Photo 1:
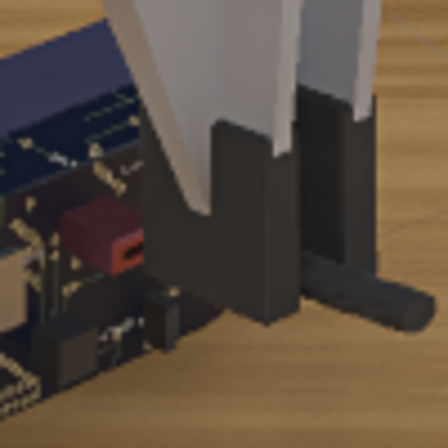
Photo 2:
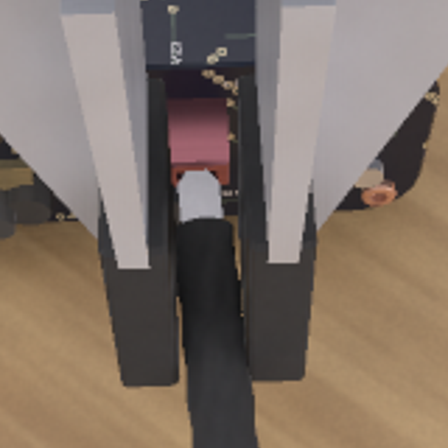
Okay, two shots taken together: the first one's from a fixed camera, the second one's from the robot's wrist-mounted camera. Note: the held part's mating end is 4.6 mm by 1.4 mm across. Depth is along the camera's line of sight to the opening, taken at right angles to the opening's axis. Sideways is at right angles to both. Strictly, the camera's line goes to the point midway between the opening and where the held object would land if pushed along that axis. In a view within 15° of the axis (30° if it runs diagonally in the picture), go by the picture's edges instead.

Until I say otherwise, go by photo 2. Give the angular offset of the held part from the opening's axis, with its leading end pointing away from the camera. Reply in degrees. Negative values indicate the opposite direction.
+7
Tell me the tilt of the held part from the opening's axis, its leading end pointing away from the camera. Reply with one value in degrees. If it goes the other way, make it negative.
+7
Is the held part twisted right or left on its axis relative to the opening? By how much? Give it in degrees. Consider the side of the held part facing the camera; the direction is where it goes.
Unclear from this view: somewhere between 22° left and 7° right. A closer look or another angle would help.
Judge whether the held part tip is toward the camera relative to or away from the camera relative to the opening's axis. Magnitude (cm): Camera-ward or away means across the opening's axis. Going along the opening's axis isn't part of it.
0.4 cm toward
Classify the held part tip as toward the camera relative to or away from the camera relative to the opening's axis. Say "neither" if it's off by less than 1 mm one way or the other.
toward
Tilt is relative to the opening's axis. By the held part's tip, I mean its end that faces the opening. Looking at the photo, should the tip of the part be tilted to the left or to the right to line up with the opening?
To the right.
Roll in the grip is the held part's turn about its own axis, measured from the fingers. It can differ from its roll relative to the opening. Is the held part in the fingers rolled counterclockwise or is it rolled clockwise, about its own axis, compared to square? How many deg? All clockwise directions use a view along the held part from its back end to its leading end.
Can't tell exactly from this view: probably between 22° clockwise and 7° counterclockwise. I'd look again from closer, or from another side.
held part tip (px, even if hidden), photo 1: [155, 225]
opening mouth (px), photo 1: [138, 249]
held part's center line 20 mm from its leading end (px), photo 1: [280, 267]
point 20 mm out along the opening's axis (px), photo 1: [256, 312]
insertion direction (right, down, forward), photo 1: [-0.63, -0.34, 0.70]
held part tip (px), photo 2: [197, 172]
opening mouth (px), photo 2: [196, 176]
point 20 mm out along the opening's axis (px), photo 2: [202, 326]
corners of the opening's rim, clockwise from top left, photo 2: [175, 172], [217, 171], [217, 179], [176, 181]
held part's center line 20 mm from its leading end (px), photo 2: [212, 317]
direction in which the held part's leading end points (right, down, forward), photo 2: [-0.09, -0.85, 0.53]
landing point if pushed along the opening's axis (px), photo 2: [196, 153]
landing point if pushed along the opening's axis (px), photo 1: [139, 217]
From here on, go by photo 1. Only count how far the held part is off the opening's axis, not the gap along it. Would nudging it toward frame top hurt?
Yes
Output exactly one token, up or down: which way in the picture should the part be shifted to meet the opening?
down
